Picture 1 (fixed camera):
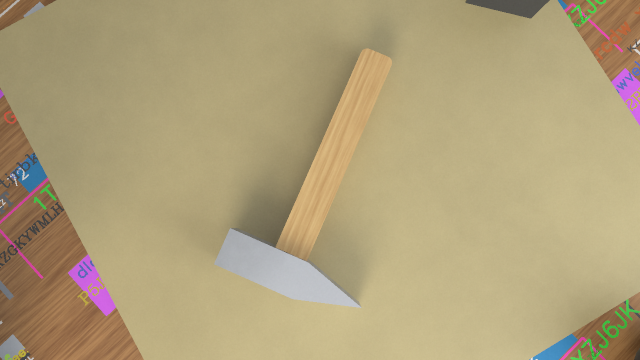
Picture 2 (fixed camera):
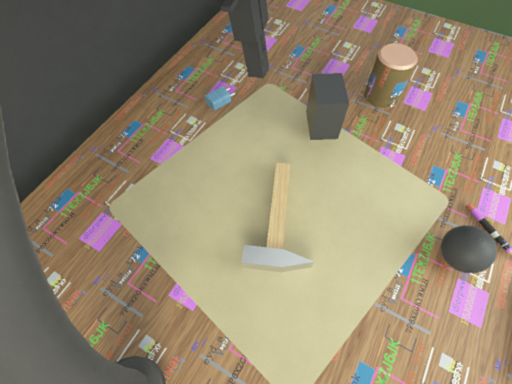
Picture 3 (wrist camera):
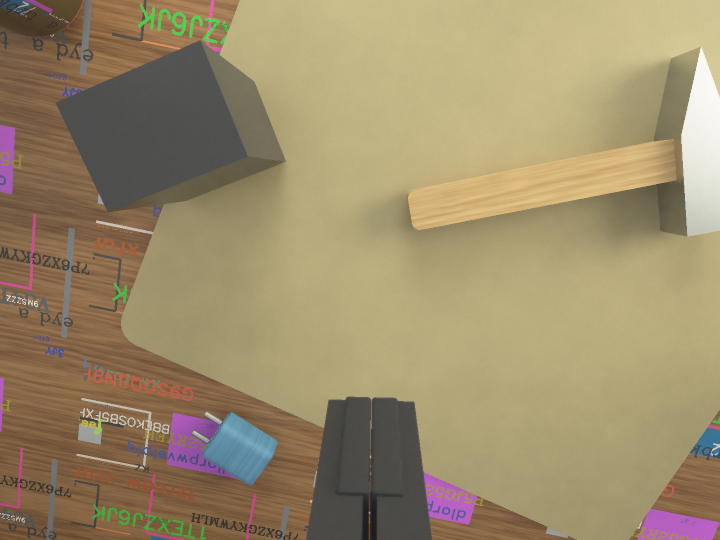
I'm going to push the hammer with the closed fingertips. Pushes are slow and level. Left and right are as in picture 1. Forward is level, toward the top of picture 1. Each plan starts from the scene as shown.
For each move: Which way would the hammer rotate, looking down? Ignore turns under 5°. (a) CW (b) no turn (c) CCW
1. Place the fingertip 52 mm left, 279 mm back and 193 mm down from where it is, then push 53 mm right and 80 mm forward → c
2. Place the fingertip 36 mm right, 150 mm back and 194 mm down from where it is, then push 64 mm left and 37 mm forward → c
